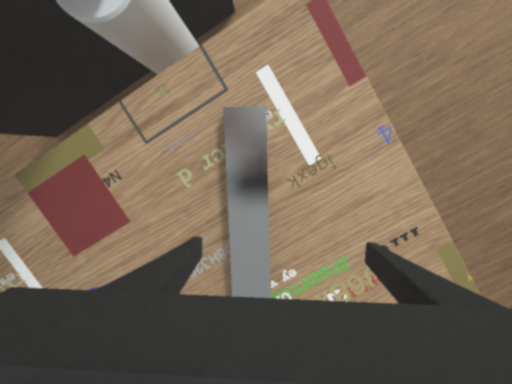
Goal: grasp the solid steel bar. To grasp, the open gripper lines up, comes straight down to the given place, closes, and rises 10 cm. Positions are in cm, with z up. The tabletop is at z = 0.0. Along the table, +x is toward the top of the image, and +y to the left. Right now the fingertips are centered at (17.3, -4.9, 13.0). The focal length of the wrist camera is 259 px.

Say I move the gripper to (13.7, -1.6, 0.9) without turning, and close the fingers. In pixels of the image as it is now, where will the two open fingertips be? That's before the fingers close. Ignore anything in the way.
(201, 237) and (292, 240)

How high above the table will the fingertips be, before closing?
0.9 cm

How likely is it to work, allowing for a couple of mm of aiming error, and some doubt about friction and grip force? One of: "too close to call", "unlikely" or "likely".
too close to call
